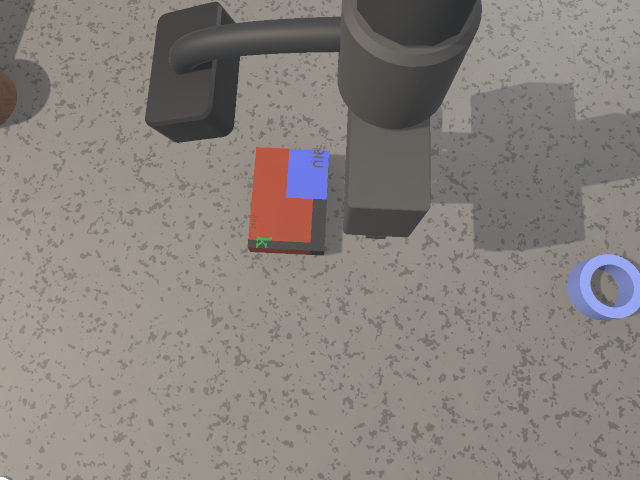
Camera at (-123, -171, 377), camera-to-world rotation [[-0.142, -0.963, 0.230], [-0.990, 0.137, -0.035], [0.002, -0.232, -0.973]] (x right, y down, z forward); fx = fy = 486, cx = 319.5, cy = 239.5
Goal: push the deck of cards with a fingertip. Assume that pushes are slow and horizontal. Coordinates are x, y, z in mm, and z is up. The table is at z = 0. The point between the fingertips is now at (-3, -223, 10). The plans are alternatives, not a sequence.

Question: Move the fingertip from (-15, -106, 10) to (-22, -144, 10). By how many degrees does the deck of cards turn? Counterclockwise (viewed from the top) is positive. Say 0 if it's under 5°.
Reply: 12

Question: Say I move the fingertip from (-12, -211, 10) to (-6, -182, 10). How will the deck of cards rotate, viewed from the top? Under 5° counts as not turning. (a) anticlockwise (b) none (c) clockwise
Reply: b

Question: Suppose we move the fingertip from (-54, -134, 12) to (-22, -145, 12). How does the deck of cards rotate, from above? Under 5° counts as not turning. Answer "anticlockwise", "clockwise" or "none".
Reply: clockwise

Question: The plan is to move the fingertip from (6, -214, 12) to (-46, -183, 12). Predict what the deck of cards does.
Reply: It slides, and turns clockwise by about 10° (seen from above).
